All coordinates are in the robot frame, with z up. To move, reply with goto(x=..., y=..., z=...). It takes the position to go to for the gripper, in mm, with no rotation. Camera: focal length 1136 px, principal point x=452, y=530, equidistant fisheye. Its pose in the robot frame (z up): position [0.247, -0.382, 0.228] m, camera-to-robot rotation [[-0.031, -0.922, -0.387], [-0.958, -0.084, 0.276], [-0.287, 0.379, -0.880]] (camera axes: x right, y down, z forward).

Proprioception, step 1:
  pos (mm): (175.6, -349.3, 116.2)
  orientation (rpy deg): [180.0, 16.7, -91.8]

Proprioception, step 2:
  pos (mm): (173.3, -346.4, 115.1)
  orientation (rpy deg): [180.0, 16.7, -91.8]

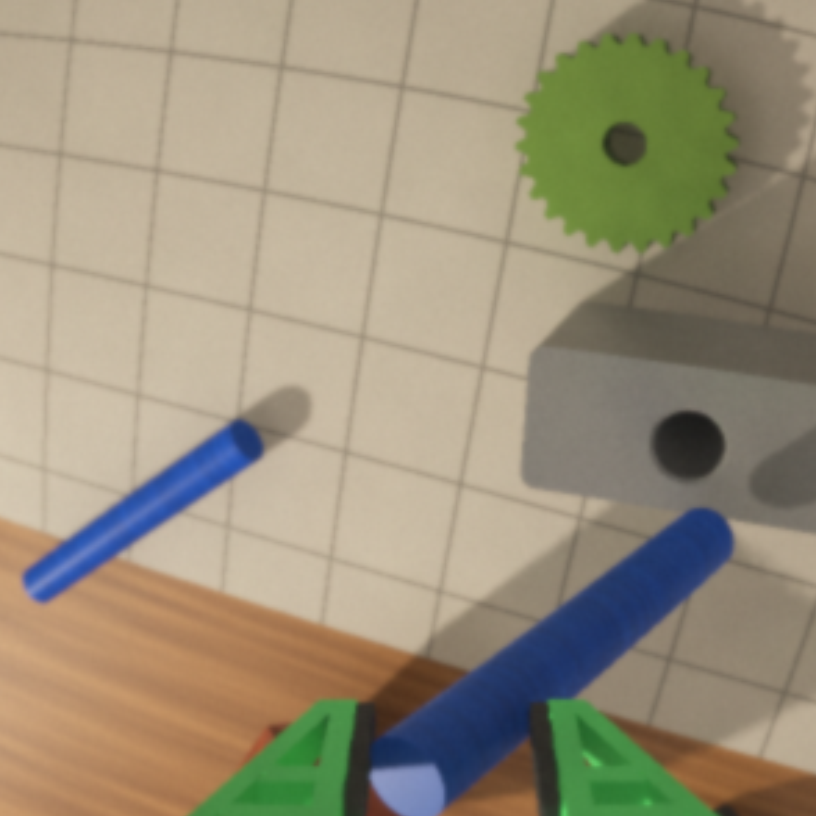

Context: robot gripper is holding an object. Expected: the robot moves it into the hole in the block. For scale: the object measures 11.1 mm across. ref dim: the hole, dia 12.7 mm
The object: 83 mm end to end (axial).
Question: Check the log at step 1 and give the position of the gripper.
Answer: (175.6, -349.3, 116.2)

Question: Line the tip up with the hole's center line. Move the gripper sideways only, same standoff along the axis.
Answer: goto(x=186.4, y=-342.2, z=115.1)

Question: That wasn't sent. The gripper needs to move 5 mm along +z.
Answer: goto(x=173.3, y=-346.4, z=120.1)
